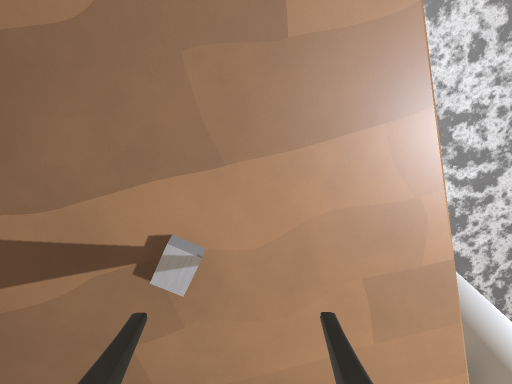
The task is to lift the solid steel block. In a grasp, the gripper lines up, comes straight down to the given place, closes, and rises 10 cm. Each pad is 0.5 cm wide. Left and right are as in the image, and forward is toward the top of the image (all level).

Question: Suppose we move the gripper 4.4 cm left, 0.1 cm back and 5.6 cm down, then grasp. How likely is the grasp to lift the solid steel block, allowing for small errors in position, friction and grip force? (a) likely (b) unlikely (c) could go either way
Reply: c
